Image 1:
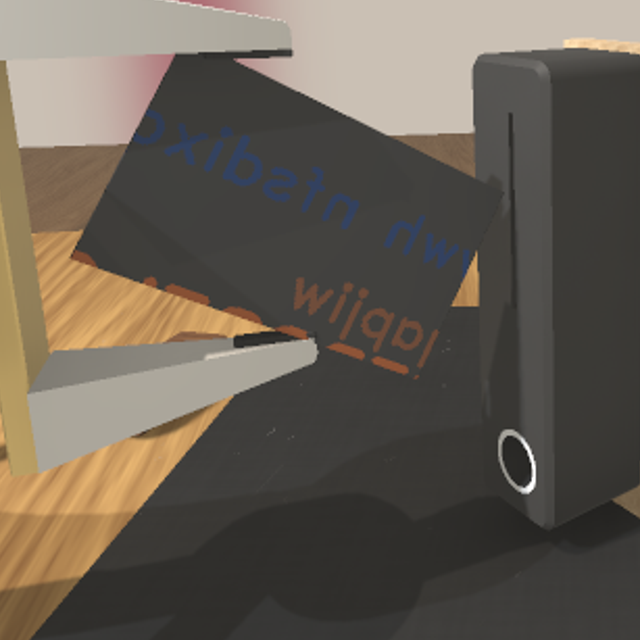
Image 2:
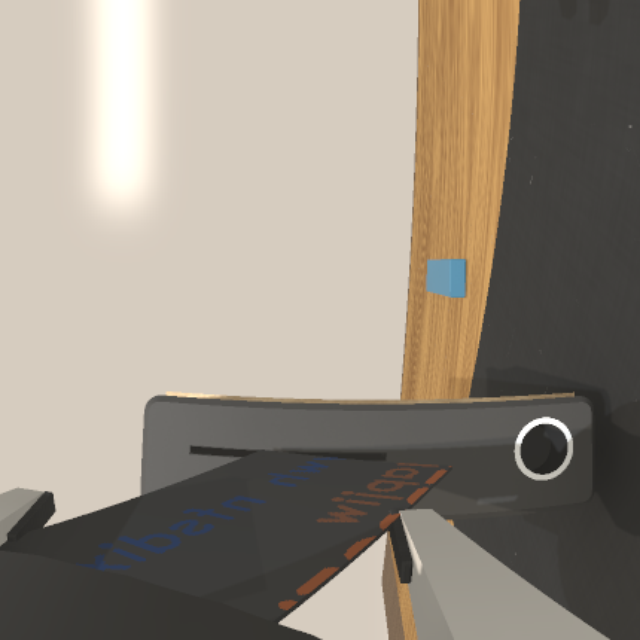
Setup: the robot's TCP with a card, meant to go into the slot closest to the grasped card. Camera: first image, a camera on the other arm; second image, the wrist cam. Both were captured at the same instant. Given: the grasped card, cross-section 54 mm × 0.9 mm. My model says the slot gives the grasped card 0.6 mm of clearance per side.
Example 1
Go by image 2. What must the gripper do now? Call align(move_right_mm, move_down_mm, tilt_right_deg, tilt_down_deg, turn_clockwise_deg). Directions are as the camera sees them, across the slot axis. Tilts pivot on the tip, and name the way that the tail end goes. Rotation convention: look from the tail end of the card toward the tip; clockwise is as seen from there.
align(-16.4, -0.1, 31, -12, 1)
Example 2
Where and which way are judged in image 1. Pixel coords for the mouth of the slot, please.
(511,213)
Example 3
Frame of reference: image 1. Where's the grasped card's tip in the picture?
(461,284)
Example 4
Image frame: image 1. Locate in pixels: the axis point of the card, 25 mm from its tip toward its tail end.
(377,249)
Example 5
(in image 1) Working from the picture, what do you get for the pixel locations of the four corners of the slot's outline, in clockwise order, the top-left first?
(507,114), (512,115), (515,308), (511,306)
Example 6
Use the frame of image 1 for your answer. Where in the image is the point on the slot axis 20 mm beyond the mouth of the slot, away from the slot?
(448,226)
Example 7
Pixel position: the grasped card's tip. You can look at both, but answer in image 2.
(350,460)
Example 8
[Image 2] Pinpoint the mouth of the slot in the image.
(287,455)
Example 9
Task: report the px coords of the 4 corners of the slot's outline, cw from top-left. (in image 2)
(191,446), (385,453), (385,460), (191,453)
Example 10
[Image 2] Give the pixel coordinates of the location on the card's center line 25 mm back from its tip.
(297,491)
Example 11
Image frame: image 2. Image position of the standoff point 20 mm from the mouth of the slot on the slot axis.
(284,461)
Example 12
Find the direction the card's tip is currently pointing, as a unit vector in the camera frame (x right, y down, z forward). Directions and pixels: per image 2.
[0.51, 0.11, 0.85]
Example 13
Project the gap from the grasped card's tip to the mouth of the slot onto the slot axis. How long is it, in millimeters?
17.1 mm
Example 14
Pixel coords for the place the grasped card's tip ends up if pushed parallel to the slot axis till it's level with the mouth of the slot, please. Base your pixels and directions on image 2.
(346,455)
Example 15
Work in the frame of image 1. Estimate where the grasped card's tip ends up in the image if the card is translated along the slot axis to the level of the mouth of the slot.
(513,270)
